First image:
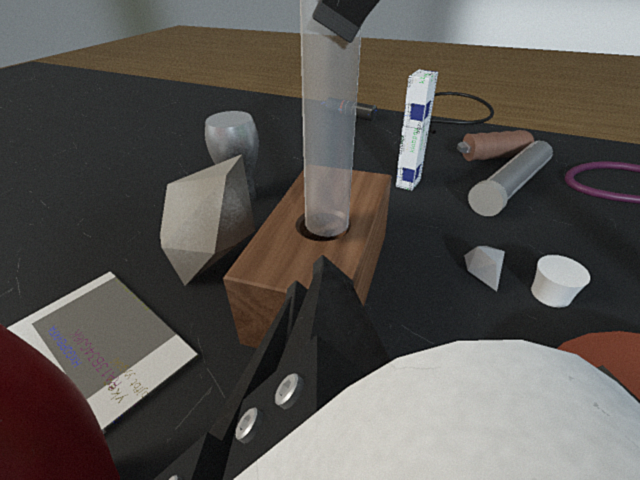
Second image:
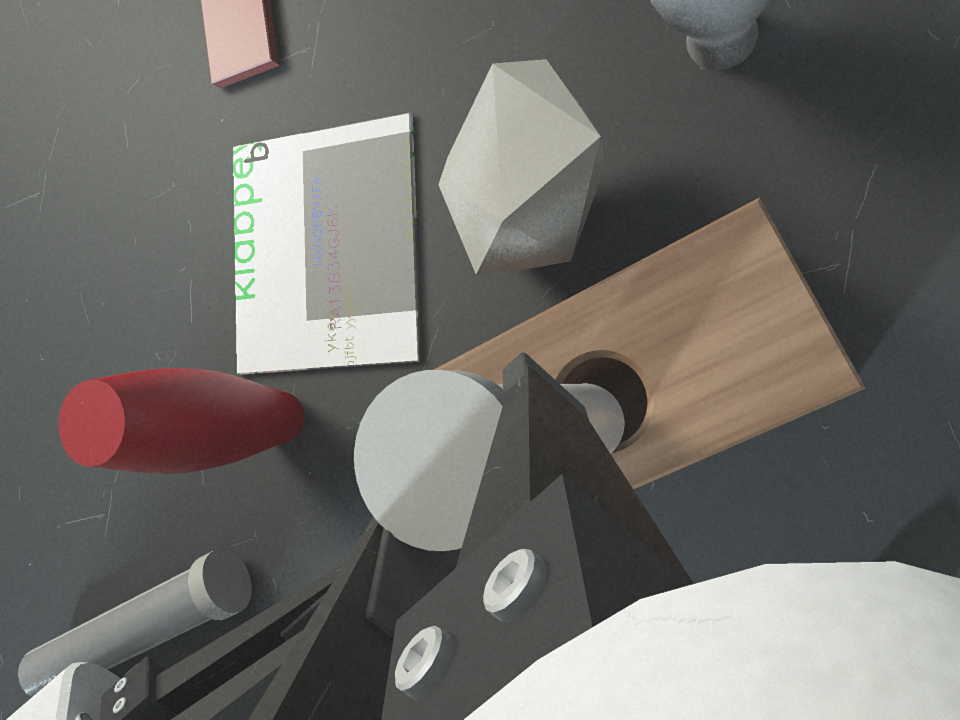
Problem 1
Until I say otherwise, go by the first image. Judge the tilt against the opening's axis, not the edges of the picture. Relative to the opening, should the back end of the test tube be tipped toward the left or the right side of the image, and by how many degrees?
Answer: Toward the left side, 1.7 degrees
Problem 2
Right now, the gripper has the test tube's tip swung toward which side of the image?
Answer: Left
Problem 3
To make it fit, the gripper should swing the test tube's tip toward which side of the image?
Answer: Right
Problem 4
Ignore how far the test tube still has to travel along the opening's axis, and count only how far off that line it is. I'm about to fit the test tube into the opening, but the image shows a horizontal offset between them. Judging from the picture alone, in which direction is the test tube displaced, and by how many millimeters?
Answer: Right, 2.0 mm.
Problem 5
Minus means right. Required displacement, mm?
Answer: 2.0 mm
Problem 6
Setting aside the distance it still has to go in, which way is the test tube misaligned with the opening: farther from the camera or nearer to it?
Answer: Nearer
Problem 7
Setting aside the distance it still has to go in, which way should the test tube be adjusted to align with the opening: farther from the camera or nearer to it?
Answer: Farther
